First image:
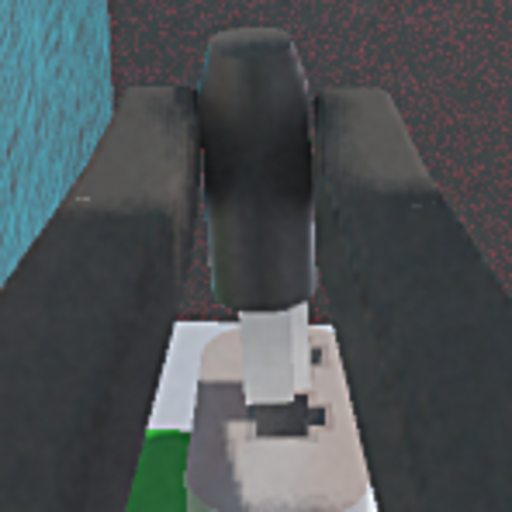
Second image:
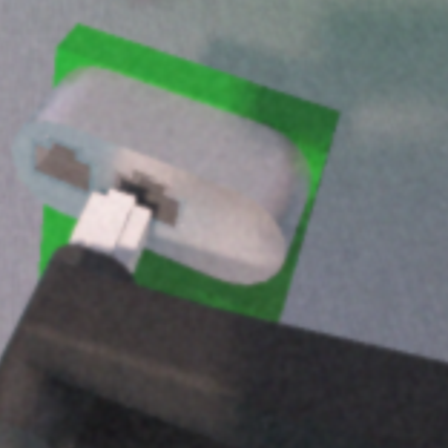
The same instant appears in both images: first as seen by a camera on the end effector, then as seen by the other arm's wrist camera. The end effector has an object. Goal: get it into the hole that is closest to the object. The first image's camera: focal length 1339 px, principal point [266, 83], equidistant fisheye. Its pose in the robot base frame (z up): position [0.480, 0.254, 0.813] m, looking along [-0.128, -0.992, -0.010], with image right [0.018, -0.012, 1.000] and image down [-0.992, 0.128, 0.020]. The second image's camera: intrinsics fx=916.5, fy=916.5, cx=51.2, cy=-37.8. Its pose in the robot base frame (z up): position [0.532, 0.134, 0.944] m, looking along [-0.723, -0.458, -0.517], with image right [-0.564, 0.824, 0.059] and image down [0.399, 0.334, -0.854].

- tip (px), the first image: [269, 381]
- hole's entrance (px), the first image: [282, 415]
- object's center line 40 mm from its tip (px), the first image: [254, 108]
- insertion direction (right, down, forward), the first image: [-0.02, 0.97, 0.25]
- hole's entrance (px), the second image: [148, 202]
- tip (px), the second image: [121, 212]
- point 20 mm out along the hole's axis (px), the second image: [105, 275]
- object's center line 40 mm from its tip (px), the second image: [40, 394]
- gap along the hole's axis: 3.2 mm
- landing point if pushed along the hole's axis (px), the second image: [127, 201]
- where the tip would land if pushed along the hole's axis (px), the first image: [269, 401]
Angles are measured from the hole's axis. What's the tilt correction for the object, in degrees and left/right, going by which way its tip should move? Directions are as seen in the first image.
3.8° left
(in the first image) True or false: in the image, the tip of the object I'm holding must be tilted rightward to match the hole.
False
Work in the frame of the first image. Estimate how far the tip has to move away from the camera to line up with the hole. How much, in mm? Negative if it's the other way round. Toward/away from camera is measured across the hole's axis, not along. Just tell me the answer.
-4.1
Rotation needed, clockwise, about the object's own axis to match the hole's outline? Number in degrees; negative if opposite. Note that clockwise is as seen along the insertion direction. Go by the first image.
1.0
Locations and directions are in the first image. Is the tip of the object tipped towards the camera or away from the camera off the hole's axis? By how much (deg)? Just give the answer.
away, 4.8 degrees
